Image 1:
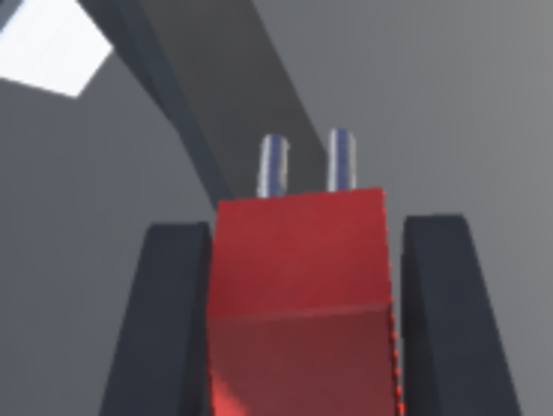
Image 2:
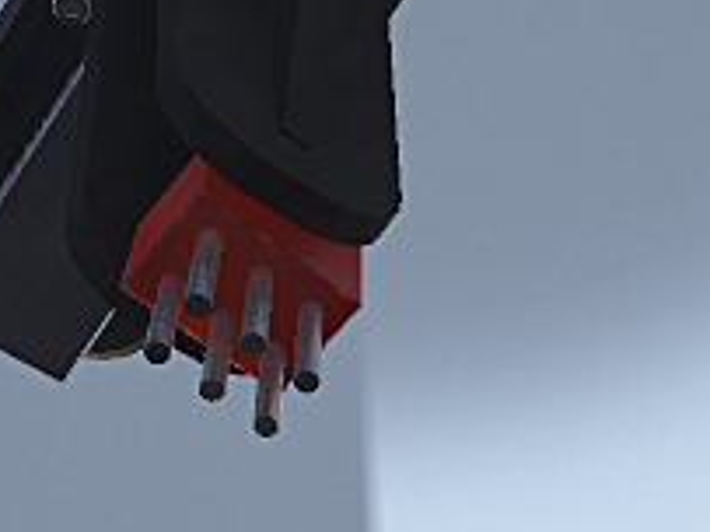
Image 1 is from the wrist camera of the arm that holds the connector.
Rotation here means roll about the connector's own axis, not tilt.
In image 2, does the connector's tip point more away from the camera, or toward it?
toward
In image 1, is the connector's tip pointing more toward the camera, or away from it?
away
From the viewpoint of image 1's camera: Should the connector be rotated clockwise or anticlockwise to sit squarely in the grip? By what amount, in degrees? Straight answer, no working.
clockwise, 4°
